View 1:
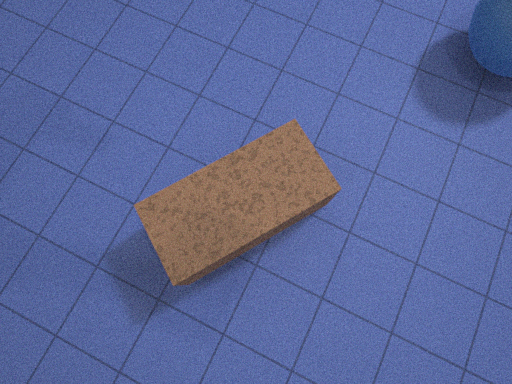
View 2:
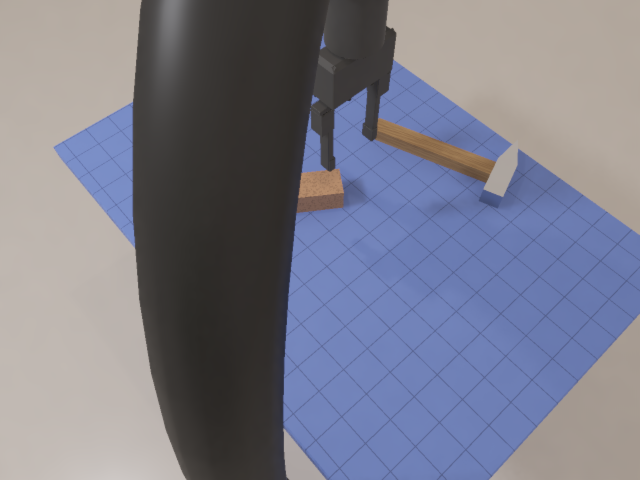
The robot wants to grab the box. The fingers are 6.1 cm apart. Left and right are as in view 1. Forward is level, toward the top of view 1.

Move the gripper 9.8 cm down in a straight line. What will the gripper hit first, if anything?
Nothing
